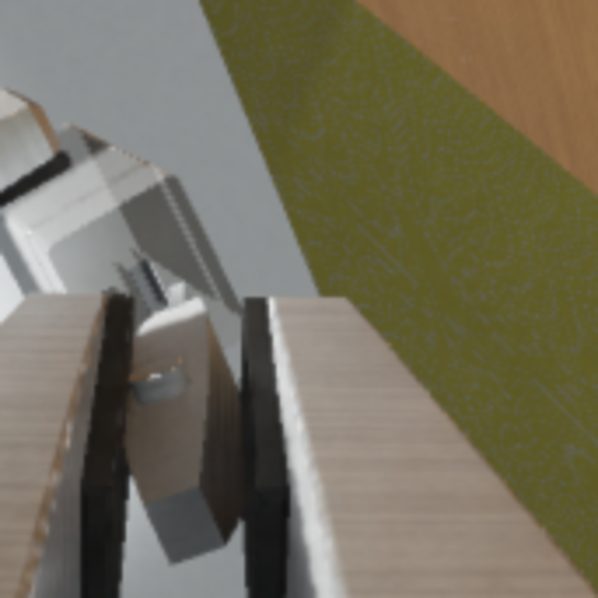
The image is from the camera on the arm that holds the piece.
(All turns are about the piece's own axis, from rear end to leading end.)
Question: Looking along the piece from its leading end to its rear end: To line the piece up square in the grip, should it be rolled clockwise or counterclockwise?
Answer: counterclockwise

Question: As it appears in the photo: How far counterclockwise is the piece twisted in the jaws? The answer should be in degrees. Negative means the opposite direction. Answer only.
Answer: +23

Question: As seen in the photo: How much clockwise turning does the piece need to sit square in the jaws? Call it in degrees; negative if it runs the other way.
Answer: +23
